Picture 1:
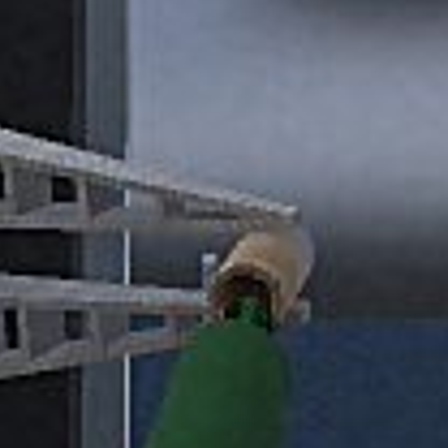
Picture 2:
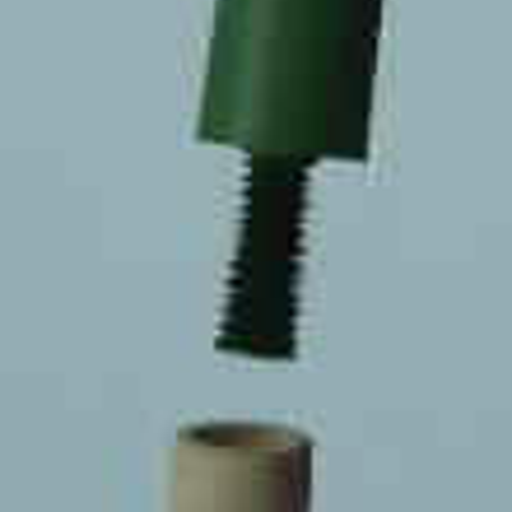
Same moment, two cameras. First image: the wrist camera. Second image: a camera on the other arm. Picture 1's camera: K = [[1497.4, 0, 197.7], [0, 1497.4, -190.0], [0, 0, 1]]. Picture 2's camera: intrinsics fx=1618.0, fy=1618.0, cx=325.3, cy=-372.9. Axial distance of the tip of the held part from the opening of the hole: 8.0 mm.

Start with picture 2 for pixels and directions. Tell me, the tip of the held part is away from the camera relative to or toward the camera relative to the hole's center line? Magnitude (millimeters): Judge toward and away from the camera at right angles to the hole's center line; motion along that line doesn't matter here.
Away, 2.3 mm
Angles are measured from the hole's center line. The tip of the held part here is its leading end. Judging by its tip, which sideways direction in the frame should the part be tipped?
Right
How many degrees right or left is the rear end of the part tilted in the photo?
5° right.
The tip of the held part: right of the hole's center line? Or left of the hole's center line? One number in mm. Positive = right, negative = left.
+1.0
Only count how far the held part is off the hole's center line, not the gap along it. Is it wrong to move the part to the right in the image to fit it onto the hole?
Yes
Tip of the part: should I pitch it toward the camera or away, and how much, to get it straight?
Away, 5°
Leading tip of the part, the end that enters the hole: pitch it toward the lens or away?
Away
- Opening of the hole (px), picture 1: (246, 302)
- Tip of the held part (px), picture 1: (249, 321)
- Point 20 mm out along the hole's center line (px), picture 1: (221, 340)
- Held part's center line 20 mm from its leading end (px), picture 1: (235, 370)
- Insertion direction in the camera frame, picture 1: [0.25, -0.03, 0.97]
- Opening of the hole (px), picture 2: (242, 436)
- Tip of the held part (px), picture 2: (255, 354)
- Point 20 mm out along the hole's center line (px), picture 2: (252, 242)
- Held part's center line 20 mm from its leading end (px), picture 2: (278, 167)
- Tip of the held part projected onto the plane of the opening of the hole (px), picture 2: (251, 431)
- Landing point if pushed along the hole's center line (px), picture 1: (258, 306)
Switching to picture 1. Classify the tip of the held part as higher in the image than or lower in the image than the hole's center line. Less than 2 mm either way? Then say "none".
none
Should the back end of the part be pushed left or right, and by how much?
Left, 5°
